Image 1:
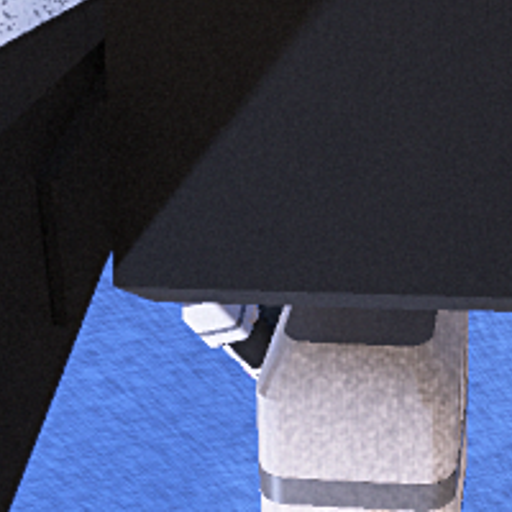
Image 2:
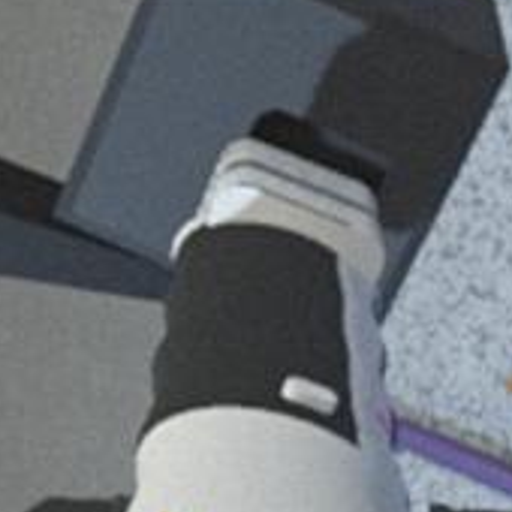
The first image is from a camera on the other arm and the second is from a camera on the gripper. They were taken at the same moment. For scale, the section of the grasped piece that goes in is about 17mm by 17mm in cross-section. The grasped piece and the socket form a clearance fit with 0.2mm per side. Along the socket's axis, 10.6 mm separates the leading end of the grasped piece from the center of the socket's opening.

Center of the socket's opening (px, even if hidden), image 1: [374, 178]
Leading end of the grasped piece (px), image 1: [366, 301]
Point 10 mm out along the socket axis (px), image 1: [374, 285]
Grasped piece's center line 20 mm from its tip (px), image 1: [369, 492]
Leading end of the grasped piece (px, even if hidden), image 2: [277, 222]
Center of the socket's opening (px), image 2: [302, 201]
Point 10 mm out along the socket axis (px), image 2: [294, 224]
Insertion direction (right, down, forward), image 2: [0.05, -0.36, 0.93]
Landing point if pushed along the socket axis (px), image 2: [286, 197]
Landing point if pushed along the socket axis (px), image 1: [366, 186]

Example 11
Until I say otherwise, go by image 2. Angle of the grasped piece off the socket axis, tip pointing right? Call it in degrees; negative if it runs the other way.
-6

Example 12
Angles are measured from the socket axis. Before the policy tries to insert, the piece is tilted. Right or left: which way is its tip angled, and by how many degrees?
Left, 6 degrees

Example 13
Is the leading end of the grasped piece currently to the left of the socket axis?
Yes
